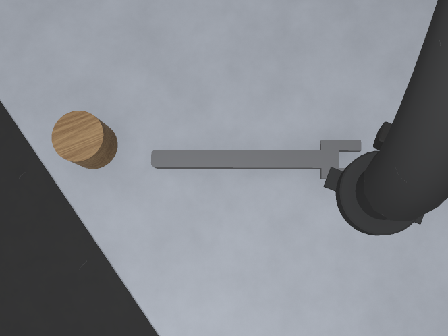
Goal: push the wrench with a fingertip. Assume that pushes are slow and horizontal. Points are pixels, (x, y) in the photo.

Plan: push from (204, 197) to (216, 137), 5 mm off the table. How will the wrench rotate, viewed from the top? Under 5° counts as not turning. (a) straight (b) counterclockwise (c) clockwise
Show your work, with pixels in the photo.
In the photo, it goes mostly up.
The center of mass is at (266, 159).
The push's line passes left of the center of mass.
Pushing up, left of the center of mass, turns it clockwise.
Answer: c
